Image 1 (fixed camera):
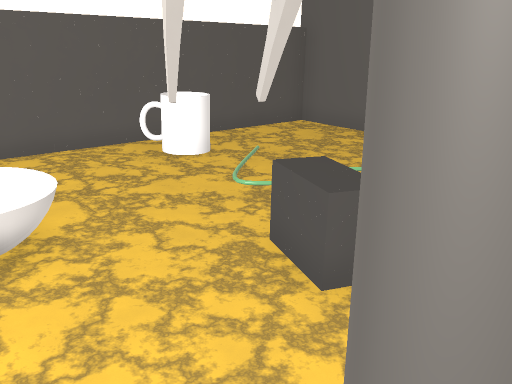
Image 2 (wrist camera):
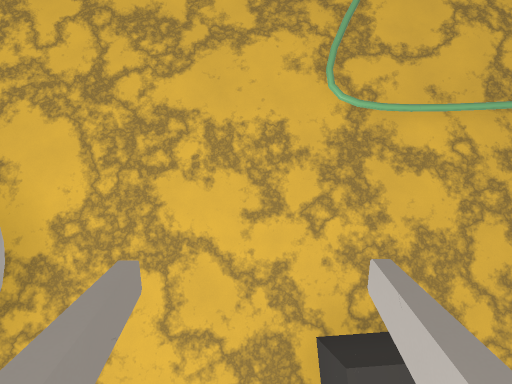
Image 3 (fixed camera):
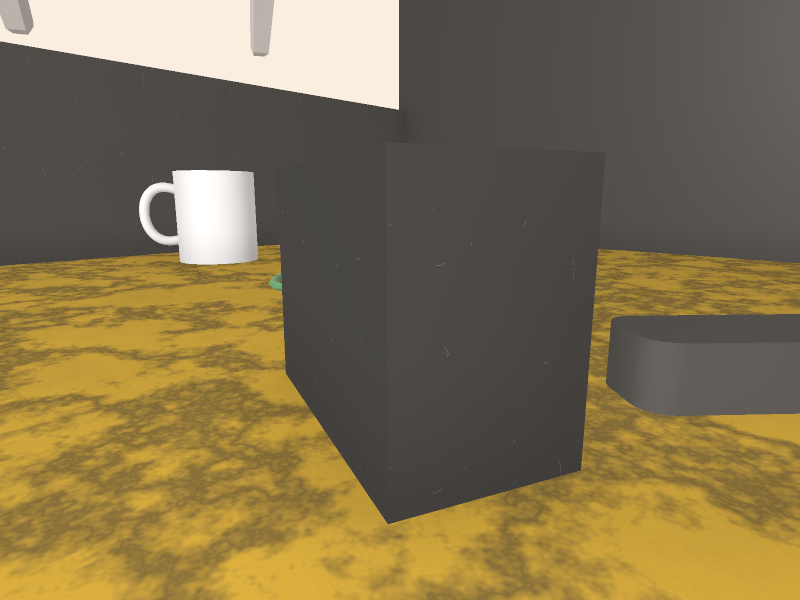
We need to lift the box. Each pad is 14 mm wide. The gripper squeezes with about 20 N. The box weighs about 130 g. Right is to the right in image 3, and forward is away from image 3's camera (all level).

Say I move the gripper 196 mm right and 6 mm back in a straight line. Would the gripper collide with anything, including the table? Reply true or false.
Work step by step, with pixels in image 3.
Path of the gripper's tip: (148, 41) to (631, 37)
Height above the table: 134 mm to 134 mm
Nothing is in the way.
Answer: false
